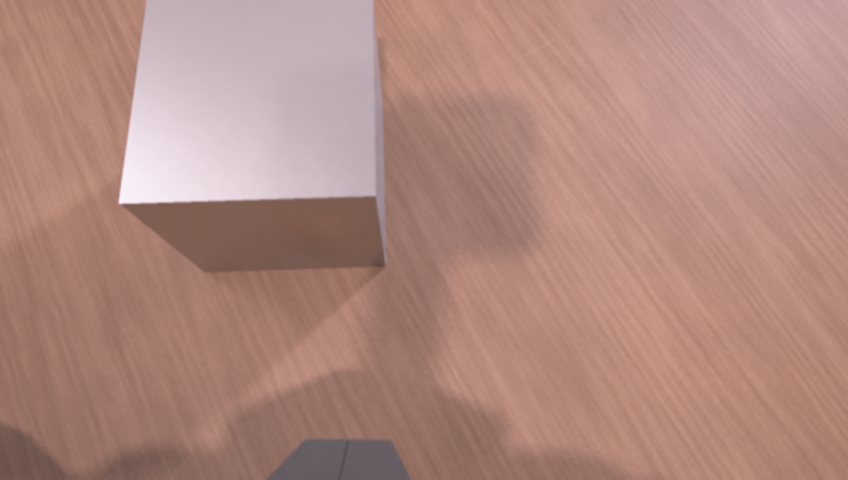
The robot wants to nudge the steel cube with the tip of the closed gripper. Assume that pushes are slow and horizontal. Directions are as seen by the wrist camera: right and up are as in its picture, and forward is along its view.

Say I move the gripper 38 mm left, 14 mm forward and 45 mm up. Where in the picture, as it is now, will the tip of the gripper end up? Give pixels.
(157, 185)

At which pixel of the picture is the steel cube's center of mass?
(280, 146)

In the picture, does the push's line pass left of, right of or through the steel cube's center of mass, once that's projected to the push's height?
Left of it

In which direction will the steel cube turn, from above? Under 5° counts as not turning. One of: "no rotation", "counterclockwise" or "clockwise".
clockwise

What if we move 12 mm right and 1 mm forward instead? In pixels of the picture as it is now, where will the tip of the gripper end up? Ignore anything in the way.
(424, 448)
